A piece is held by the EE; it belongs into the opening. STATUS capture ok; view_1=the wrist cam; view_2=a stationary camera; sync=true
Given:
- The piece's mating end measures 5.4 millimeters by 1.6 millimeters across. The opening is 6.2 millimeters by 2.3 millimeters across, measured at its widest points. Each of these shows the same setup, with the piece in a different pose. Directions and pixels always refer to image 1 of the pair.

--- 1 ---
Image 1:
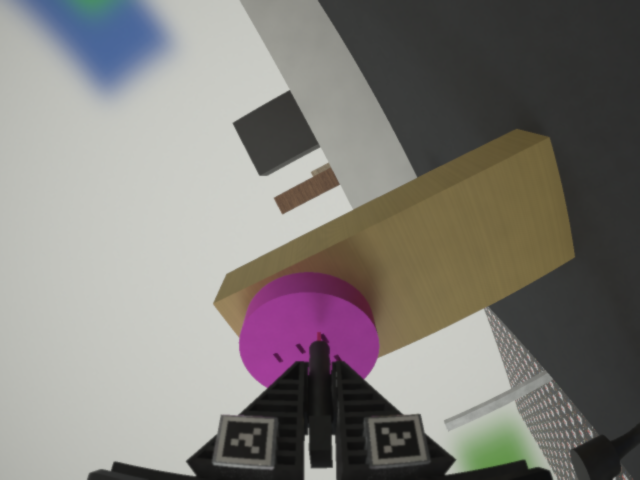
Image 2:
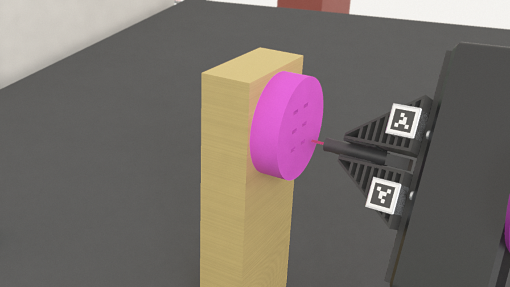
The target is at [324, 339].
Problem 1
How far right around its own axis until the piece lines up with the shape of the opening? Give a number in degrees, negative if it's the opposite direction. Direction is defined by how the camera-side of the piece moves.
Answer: -26
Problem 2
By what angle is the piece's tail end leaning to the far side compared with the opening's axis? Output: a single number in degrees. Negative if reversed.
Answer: 0
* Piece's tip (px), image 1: [319, 336]
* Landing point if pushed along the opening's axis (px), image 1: [319, 330]
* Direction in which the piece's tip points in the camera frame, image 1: [-0.01, -0.38, 0.92]
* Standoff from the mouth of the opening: 4.4 mm

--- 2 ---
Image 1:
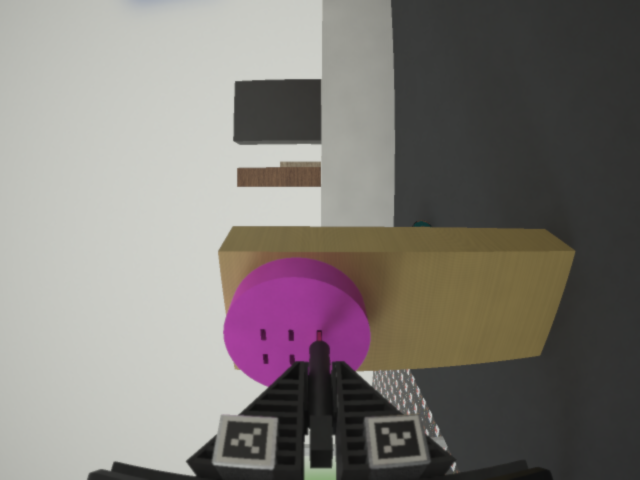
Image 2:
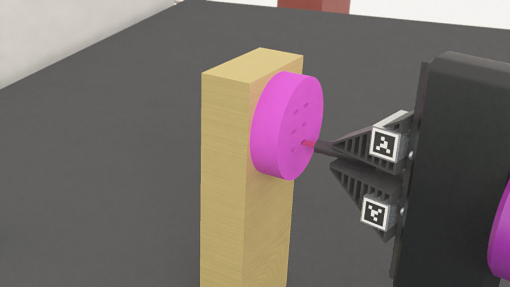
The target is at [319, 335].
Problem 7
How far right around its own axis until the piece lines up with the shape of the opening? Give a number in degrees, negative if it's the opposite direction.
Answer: 0
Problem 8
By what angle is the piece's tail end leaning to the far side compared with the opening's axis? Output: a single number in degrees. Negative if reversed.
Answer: 0
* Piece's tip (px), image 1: [319, 336]
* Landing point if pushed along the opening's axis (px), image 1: [319, 335]
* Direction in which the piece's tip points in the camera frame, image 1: [-0.01, -0.38, 0.92]
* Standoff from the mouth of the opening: 0.7 mm

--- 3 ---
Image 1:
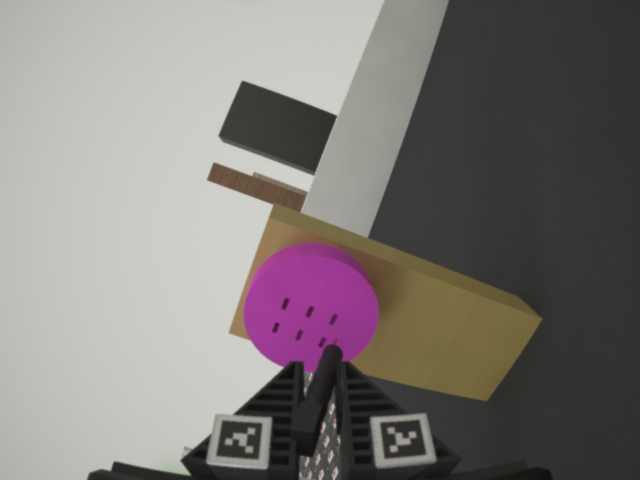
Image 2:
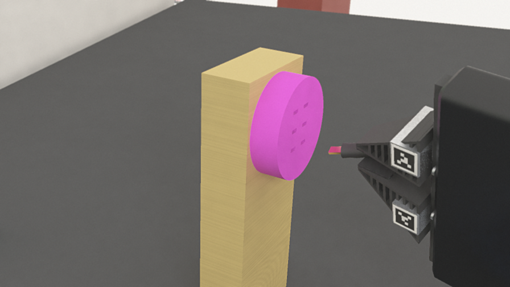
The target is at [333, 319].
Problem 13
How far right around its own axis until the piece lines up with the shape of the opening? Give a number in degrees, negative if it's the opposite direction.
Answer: 21
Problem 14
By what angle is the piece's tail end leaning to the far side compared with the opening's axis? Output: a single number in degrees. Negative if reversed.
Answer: -7
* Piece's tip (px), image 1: [336, 344]
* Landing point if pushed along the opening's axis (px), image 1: [333, 322]
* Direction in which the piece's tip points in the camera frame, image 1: [0.20, -0.22, 0.96]
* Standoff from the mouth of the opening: 18.6 mm

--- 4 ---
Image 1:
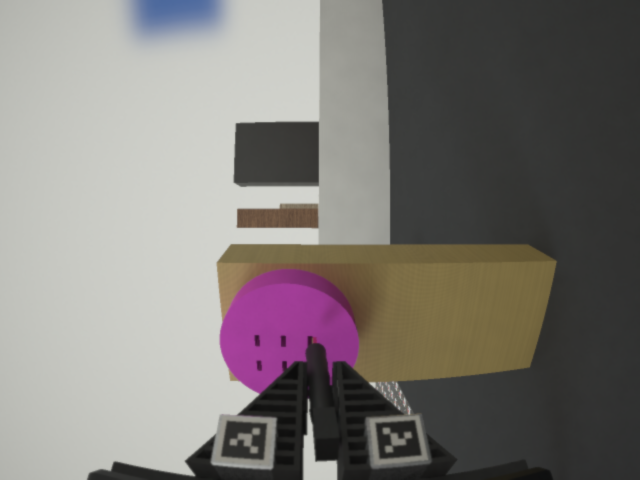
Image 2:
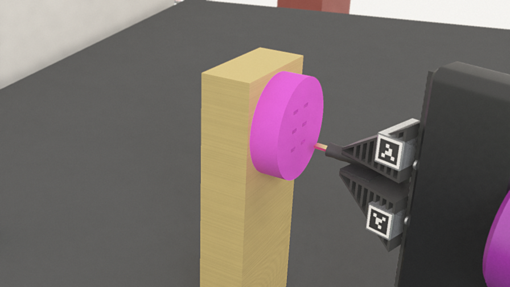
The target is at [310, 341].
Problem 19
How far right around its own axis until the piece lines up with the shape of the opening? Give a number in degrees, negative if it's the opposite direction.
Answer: 0
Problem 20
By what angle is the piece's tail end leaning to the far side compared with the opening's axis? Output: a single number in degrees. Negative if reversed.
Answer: 0
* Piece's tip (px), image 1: [314, 341]
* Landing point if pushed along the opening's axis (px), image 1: [314, 334]
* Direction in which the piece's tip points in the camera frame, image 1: [-0.07, -0.27, 0.96]
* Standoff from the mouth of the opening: 6.7 mm
